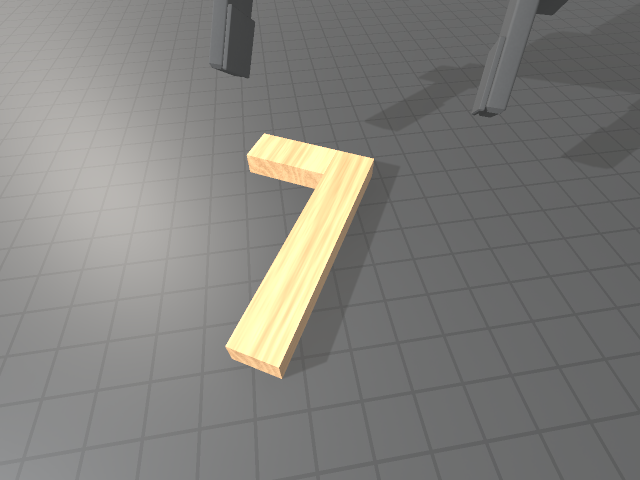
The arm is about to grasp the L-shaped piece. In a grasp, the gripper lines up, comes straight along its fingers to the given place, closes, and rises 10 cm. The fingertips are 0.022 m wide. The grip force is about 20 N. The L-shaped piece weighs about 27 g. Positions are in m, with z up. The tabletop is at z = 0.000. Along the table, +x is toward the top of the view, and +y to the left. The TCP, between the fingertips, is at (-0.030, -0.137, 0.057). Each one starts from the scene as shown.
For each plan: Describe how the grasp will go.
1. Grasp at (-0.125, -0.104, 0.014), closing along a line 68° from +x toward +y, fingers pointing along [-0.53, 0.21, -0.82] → It's held firmly, and lifts cleanly.
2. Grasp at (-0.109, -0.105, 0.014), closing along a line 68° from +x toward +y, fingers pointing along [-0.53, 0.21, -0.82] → It's held firmly, and lifts cleanly.
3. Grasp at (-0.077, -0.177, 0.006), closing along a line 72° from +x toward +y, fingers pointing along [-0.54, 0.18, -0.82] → A finger hits the L-shaped piece on the way in.
